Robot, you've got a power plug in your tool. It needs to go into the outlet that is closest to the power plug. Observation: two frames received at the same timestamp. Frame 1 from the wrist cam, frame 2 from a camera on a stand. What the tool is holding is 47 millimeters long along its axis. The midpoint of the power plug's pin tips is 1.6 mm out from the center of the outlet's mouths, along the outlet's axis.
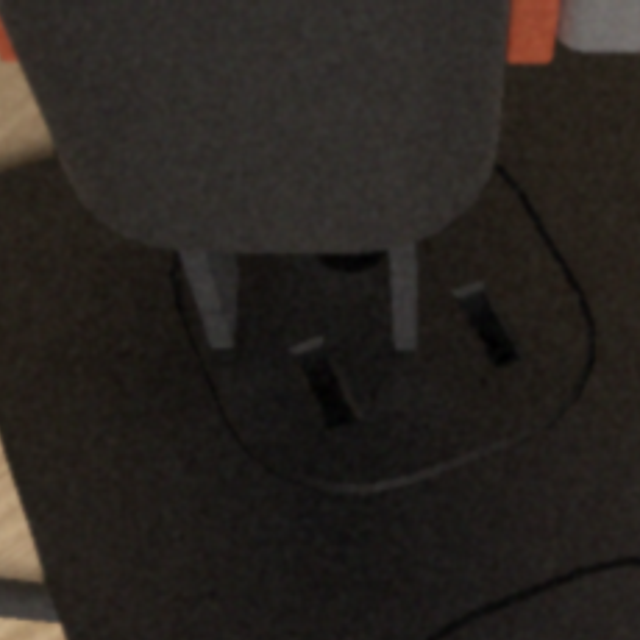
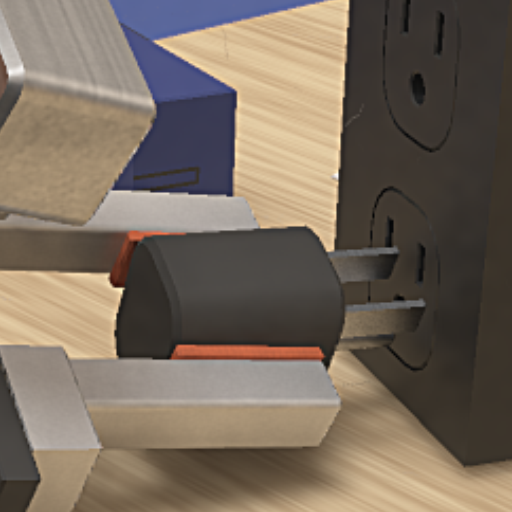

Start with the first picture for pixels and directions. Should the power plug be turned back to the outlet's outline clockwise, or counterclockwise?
counterclockwise

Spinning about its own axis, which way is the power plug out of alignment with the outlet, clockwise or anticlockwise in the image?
It's out clockwise.

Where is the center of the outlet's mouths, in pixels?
(380, 299)

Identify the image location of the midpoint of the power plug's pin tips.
(318, 253)

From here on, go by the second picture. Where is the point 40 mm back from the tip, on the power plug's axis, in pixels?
(184, 327)

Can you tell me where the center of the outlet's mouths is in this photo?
(402, 279)

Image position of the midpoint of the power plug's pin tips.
(399, 309)

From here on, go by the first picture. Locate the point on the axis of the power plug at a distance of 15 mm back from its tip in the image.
(293, 80)

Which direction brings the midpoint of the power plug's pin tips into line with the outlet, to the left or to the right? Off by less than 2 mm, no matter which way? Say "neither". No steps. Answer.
right

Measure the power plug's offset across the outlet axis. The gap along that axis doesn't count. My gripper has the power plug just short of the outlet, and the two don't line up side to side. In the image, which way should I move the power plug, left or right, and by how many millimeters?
Right, 4 mm

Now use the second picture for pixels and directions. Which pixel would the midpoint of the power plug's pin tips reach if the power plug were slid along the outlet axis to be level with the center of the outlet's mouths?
(407, 308)

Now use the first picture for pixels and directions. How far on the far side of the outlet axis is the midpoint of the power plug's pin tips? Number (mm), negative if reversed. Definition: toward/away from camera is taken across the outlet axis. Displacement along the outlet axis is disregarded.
+3

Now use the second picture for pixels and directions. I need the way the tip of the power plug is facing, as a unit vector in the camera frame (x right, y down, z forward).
[0.91, -0.10, 0.40]

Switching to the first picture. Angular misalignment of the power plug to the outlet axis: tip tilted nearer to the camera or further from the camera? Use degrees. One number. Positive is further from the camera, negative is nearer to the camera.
+3

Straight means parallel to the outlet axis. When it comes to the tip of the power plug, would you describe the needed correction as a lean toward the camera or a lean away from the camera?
Toward

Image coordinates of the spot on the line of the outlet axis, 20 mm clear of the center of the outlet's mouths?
(363, 53)

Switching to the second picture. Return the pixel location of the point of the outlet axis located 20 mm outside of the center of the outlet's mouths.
(296, 291)

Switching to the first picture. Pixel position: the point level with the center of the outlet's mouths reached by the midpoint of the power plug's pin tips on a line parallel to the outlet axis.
(321, 269)
